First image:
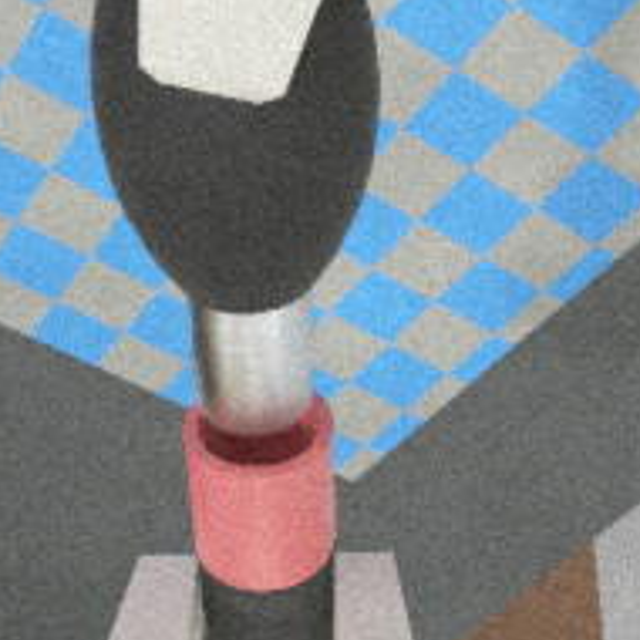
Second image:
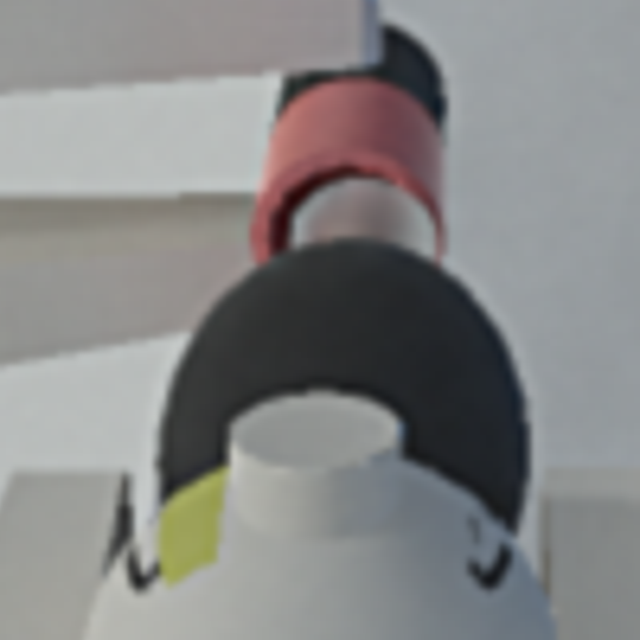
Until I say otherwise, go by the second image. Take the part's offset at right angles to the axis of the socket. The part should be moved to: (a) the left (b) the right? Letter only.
a
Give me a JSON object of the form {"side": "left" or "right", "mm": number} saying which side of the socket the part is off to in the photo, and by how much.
{"side": "right", "mm": 1.3}
